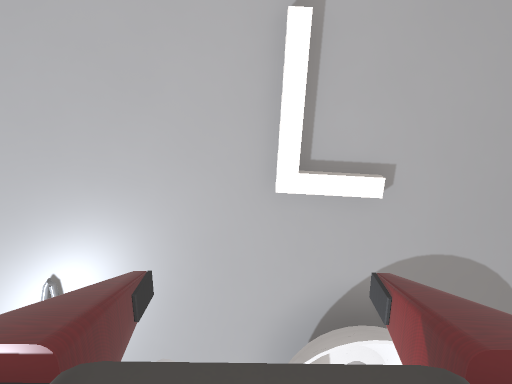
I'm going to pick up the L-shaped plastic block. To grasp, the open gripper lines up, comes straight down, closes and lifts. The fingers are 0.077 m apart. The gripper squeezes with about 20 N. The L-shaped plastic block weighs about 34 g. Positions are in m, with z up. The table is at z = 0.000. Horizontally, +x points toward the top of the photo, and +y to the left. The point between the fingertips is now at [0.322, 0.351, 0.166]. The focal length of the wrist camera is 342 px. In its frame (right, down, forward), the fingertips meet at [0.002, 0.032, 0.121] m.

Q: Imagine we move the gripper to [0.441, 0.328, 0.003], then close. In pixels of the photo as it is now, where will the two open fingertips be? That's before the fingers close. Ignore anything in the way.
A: [240, 19] and [347, 19]

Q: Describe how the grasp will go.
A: It's held firmly, and lifts cleanly.

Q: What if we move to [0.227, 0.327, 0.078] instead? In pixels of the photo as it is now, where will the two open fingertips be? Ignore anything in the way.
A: [238, 340] and [353, 342]

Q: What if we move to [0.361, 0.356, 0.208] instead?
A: [51, 218] and [423, 220]

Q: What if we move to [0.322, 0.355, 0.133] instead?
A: [166, 244] and [338, 245]

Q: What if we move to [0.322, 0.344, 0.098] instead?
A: [202, 218] and [343, 219]

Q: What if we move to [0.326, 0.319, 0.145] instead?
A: [245, 247] and [433, 248]

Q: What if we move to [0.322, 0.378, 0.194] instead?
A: [23, 334] and [300, 337]

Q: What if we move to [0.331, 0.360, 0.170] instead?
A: [121, 261] and [349, 263]
